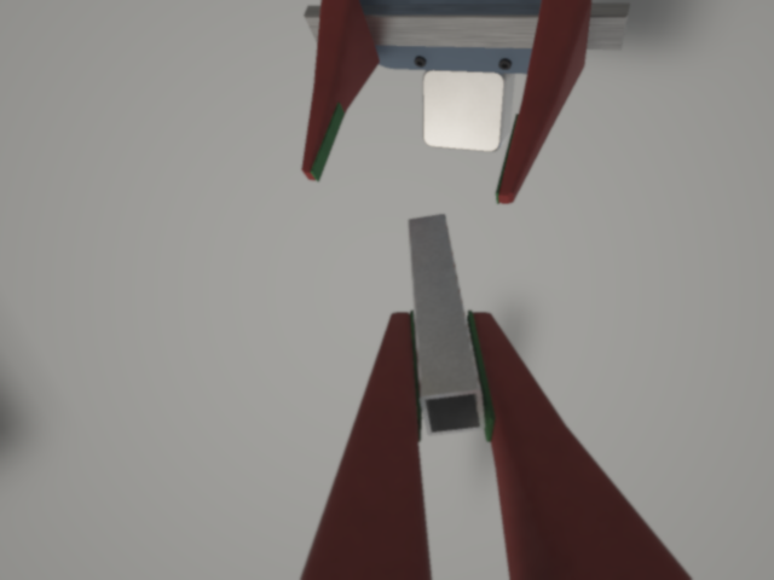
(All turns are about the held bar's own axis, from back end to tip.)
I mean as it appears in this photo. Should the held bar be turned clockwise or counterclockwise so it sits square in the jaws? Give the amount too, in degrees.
10.1 degrees clockwise
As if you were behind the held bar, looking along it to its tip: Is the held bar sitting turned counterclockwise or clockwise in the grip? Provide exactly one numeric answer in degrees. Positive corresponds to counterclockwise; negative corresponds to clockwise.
10.1
